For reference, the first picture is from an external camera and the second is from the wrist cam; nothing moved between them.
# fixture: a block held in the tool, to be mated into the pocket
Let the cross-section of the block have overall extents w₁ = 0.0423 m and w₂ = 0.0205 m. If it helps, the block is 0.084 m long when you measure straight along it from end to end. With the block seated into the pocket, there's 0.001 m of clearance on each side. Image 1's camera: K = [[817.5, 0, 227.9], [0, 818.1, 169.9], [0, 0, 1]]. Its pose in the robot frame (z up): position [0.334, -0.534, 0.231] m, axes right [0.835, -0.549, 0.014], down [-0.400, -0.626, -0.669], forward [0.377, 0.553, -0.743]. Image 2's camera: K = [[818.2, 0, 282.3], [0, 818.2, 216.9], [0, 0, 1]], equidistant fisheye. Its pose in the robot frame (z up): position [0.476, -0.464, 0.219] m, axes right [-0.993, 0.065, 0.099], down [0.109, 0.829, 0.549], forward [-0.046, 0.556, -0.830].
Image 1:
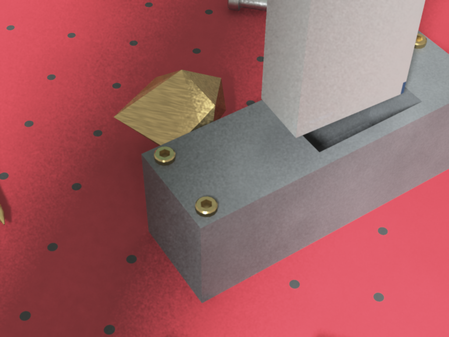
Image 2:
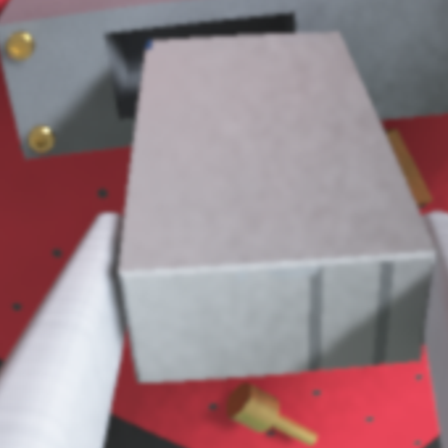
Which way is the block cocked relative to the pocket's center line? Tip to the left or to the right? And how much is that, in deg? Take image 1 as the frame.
0.0 degrees

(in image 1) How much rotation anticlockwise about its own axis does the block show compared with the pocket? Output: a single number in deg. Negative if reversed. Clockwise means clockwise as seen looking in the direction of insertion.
-3.2

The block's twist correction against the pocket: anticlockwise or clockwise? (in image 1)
The twist correction is anticlockwise.

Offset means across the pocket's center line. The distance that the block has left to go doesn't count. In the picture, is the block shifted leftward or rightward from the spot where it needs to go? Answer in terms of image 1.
It's shifted leftward.

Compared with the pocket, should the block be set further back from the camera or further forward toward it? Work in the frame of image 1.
Further back

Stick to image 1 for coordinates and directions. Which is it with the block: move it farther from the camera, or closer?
Move it farther from the camera, 6 mm.

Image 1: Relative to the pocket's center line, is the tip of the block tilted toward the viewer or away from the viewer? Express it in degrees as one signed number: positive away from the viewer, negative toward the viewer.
-0.1
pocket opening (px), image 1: [350, 106]
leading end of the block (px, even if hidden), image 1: [332, 97]
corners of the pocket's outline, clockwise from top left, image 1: [278, 111], [379, 64], [422, 101], [319, 152]
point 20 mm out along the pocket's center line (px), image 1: [358, 61]
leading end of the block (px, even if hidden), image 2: [244, 77]
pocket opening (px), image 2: [204, 66]
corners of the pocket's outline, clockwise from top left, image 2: [103, 33], [295, 11], [300, 99], [118, 119]
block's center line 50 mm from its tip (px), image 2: [261, 193]
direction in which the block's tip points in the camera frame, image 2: [-0.10, -0.55, 0.83]
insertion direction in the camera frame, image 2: [-0.10, -0.55, 0.83]
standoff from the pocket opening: 9 mm
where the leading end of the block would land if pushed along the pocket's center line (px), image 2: [242, 62]
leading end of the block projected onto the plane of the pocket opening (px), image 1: [329, 116]
